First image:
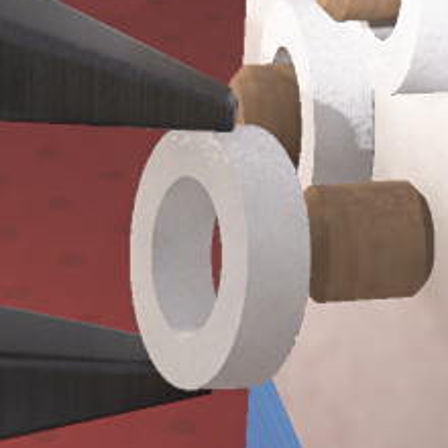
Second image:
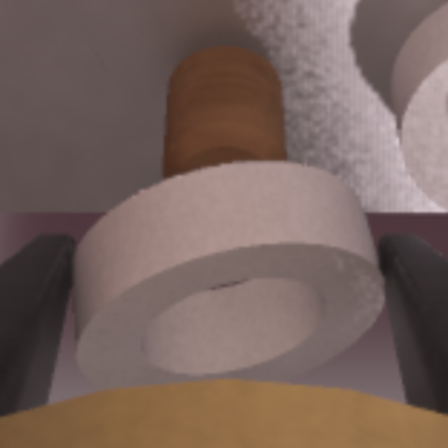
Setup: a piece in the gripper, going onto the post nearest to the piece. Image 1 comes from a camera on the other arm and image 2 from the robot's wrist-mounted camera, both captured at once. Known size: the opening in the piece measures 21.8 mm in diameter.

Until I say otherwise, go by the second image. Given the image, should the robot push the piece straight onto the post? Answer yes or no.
No. Tilt the piece's tail end 10 degrees left and 12 degrees closer to the camera, pivoting on its leading end. Then guide it straight on.
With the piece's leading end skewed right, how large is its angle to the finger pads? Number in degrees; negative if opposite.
-10
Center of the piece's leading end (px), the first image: (246, 256)
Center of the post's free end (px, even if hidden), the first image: (299, 245)
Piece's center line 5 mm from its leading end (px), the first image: (214, 256)
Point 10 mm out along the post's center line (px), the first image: (229, 249)
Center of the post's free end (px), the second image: (224, 182)
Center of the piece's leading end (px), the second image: (220, 245)
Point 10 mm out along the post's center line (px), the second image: (224, 253)
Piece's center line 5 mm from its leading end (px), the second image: (227, 288)
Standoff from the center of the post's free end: 8 mm
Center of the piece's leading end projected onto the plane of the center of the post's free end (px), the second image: (220, 190)
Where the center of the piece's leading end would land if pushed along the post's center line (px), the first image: (302, 253)
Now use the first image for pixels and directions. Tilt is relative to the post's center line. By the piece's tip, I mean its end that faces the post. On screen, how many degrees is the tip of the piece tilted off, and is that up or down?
3°, down
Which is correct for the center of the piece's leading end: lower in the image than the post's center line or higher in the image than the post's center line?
Lower
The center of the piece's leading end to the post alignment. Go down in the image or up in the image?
Up
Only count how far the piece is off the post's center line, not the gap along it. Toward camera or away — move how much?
1 mm away from the camera.
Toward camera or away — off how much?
1 mm toward the camera.
